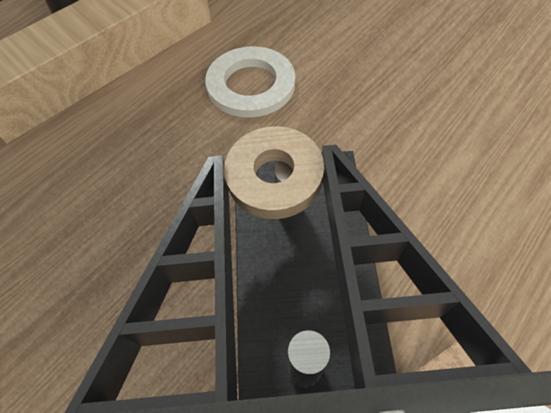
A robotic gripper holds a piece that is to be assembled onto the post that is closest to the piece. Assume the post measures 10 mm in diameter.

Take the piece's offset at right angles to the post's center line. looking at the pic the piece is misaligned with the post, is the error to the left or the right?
to the left

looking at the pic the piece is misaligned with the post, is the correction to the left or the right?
to the right

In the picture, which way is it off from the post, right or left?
left

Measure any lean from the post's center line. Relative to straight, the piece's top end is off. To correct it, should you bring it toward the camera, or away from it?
away

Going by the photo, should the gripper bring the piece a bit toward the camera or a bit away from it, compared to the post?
A bit away from the camera, 2.8 mm.
